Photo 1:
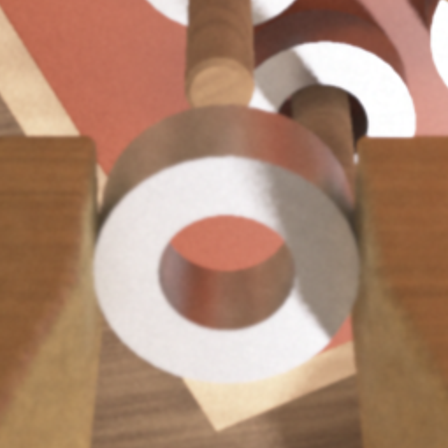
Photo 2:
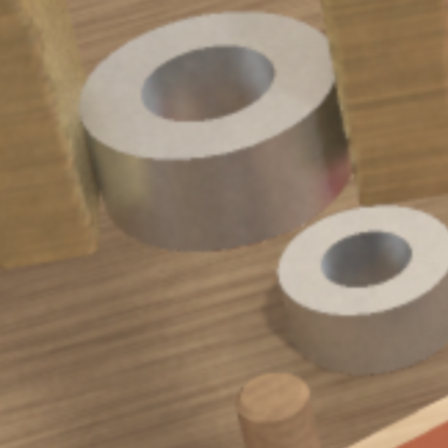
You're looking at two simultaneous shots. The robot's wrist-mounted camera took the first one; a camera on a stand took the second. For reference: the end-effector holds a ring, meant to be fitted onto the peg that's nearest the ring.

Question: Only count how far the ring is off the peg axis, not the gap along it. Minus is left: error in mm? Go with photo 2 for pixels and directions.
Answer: 0.8 mm

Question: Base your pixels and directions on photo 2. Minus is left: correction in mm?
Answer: -0.8 mm
